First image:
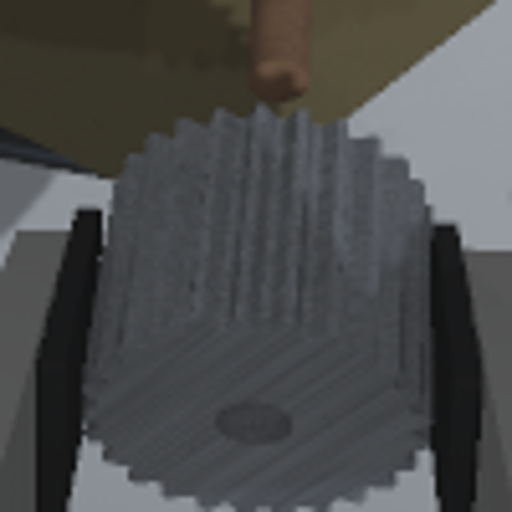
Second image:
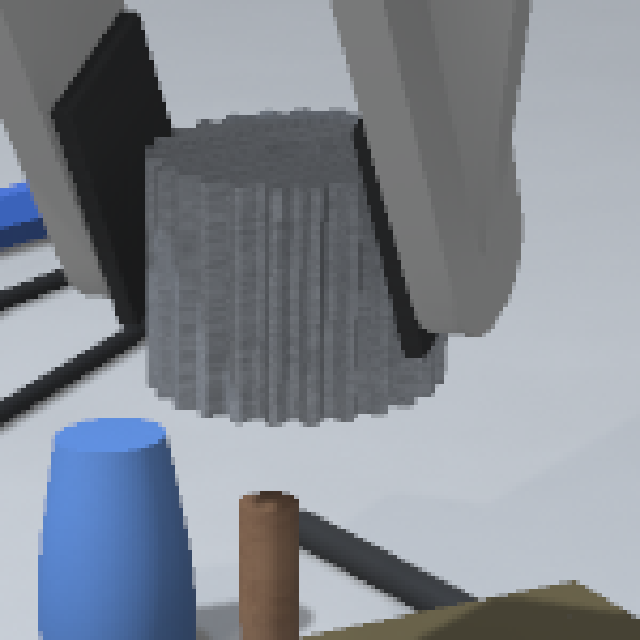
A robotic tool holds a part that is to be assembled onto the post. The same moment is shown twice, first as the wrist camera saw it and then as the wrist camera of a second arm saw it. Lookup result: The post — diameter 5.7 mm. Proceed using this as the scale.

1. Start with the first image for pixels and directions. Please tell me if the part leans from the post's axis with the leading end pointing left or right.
right
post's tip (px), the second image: (267, 500)
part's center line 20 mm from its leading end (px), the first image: (255, 411)
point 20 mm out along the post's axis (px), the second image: (266, 290)
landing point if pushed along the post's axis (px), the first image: (275, 121)
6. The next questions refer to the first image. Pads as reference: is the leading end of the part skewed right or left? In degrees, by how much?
right, 1.8 degrees
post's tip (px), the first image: (278, 81)
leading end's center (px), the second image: (295, 375)
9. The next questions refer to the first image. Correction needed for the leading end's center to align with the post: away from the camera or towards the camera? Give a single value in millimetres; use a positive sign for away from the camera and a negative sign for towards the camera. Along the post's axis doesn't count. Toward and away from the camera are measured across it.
-5.5
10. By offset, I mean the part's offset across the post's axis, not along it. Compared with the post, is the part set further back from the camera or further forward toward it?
Further back
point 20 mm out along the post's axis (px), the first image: (270, 264)
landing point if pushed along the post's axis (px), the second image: (296, 483)
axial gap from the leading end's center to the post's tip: 10.6 mm
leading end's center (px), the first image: (271, 213)
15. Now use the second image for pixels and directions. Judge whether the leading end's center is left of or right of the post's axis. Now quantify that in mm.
right, 2.7 mm
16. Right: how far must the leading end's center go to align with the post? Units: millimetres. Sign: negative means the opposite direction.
-2.7
